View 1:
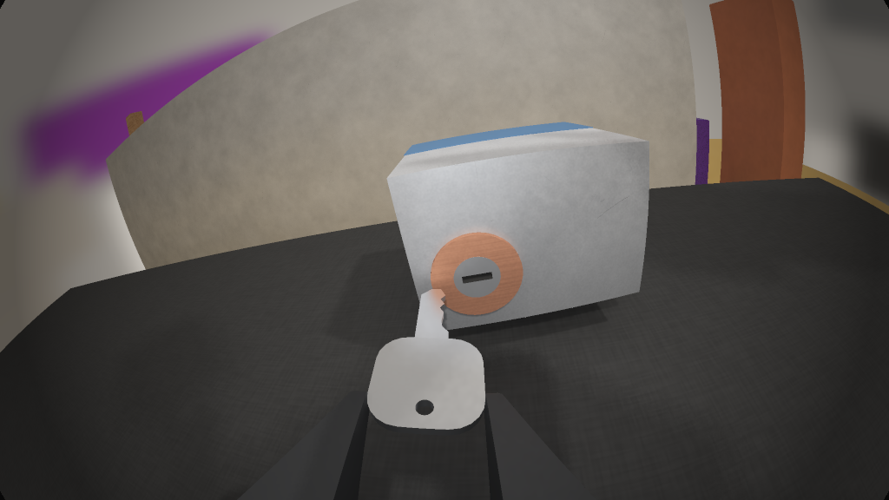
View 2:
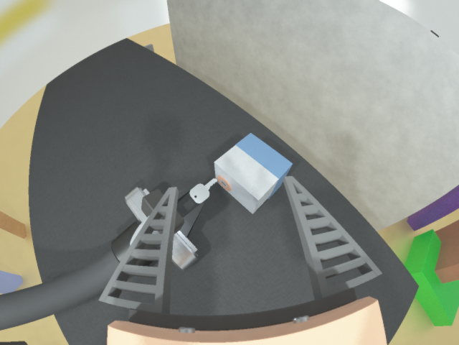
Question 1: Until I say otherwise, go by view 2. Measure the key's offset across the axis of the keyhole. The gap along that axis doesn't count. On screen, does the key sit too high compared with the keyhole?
Yes
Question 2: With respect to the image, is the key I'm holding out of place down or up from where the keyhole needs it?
up
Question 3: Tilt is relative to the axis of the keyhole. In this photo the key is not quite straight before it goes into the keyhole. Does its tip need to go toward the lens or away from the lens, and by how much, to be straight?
Away from the lens, 6°
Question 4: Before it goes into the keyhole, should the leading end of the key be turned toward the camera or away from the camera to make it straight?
away
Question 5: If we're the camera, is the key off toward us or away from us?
away from us
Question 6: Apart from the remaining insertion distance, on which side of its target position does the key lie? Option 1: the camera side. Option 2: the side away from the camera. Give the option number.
2
